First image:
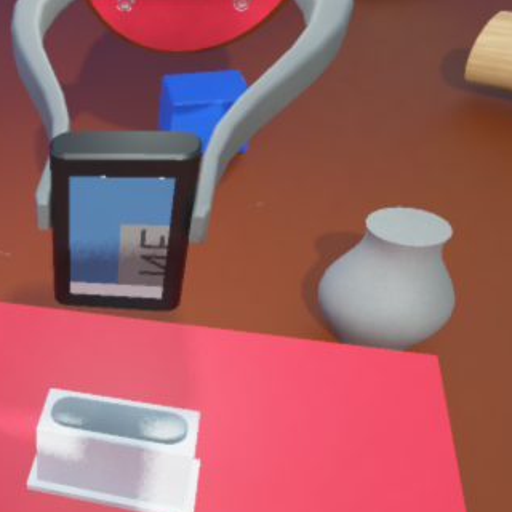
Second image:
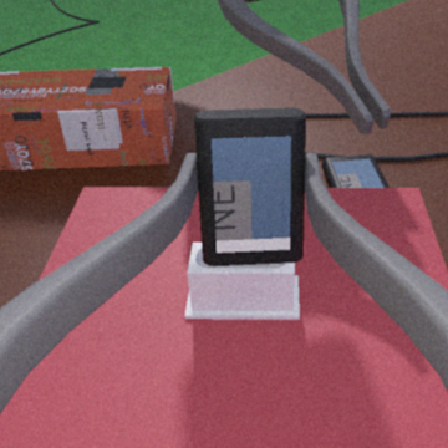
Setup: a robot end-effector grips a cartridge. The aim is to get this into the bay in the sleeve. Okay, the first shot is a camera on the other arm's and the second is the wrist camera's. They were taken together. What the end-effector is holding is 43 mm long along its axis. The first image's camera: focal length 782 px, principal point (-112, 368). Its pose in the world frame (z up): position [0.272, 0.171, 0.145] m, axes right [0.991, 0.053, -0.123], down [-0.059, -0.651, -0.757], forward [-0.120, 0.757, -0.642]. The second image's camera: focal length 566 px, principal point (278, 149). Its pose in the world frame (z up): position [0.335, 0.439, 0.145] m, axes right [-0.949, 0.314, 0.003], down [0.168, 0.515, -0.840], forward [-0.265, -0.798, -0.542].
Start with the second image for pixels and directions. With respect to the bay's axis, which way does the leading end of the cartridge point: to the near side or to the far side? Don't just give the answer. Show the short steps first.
If it were straight, the cartridge would be seen about 46° from end-on
It's seen about 57° from end-on
Its upper end leans 57 - 46 = 11° to the far side, so its leading end points to the near side
Answer: near side
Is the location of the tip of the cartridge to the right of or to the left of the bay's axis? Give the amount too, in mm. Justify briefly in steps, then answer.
Leading end at (253, 257), bay at (242, 256)
Gap along the axis ≈ 19.4 mm
Pushed straight in, it lands at (254, 304)
Its miss has a component of 10.8 px right
Scale that way ≈ 3.15 px/mm
Offset = 10.8 / 3.15 = 3.4 mm
Answer: 3.4 mm right
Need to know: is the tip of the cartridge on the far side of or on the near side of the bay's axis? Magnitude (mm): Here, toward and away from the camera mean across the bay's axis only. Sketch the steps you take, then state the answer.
The second image: leading end at (253, 257), bay at (242, 256)
The first image: leading end at (115, 297), bay at (117, 419)
Let g be the gap along the axis, d the offset away from the second image's camera, and s the offset to the right in the second image
s ≈ 3.4 mm
In the second image it looks -0.5 mm out along the axis: 0.73 g + 0.69 d - 0.01 s = -0.5
In the first image it looks 28.7 mm out along the axis: 0.72 g - 0.7 d + 0.01 s = 28.7
Solving: g = 19.3 mm, d = -21.1 mm
Answer: 21.1 mm to the near side
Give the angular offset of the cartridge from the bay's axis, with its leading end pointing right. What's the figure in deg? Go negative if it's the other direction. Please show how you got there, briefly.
Leading end at (253, 257)
30 mm back along its center line: (251, 160)
If it were straight, that would be at (250, 171)
The difference has a component of 1.2 px right
At about 3.86 px/mm, that's 1.2 / 3.86 = 0.3 mm
Its upper end leans asin(0.3 / 30) = 1° that way, so its leading end points left
Answer: -1
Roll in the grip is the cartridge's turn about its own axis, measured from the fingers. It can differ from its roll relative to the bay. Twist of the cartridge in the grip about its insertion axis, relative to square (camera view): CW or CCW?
CCW
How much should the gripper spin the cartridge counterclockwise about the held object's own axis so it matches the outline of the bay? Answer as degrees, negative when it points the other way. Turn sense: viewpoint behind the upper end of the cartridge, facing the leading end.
-5
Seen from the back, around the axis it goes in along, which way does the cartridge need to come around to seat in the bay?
Clockwise
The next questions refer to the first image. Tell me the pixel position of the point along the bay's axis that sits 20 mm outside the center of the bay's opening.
(124, 353)
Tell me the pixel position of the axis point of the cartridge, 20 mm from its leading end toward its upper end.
(119, 232)
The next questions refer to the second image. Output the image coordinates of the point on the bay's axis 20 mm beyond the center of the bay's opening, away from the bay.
(239, 209)
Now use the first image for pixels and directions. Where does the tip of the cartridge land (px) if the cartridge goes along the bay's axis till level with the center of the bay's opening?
(111, 359)
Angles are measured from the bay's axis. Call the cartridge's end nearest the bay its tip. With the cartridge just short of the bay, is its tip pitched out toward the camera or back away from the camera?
Back away from the camera
